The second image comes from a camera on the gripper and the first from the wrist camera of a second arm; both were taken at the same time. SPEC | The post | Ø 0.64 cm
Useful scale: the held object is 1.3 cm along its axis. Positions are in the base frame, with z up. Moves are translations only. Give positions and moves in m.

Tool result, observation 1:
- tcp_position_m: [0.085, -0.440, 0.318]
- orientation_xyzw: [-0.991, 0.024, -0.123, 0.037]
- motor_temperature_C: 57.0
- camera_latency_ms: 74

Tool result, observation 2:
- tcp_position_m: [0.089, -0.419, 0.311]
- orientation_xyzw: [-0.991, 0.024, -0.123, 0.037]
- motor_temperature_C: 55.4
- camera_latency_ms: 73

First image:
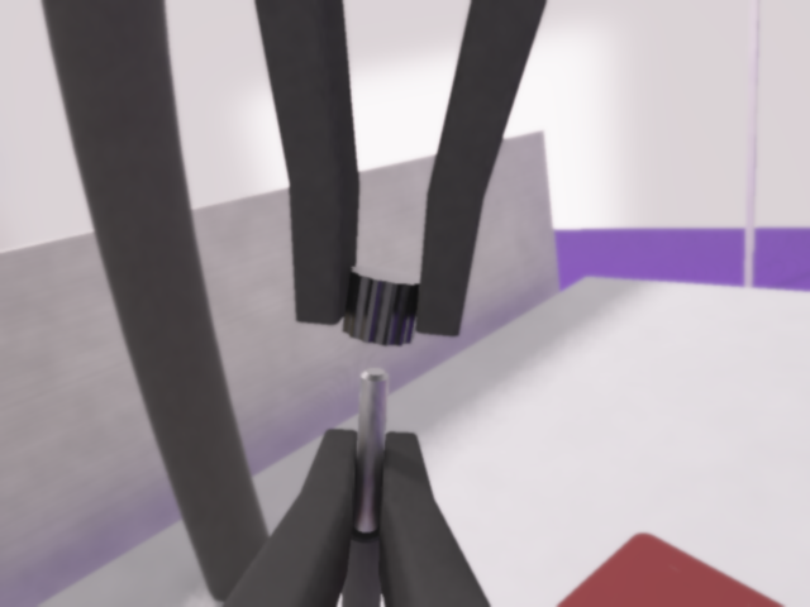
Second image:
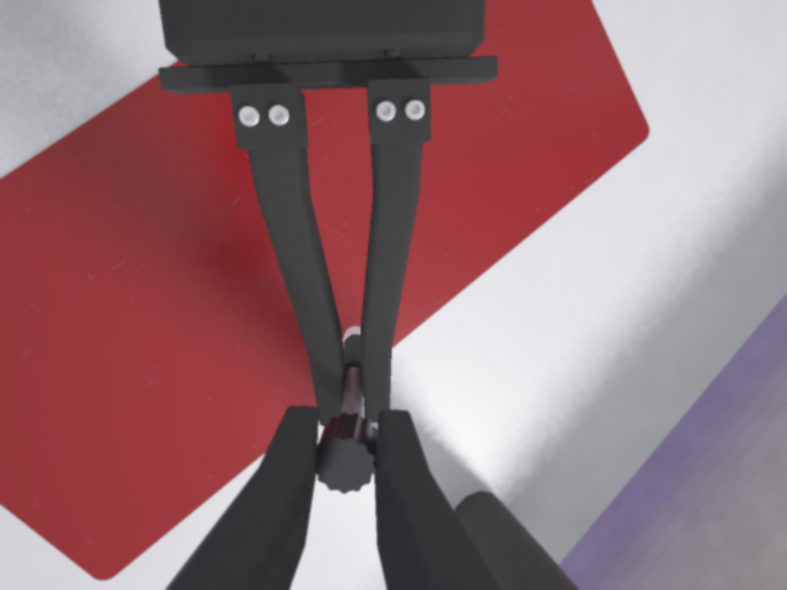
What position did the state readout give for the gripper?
[0.089, -0.419, 0.311]
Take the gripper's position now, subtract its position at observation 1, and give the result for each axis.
[0.004, 0.021, -0.007]
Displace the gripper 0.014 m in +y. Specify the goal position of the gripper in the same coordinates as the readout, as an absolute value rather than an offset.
[0.089, -0.405, 0.311]
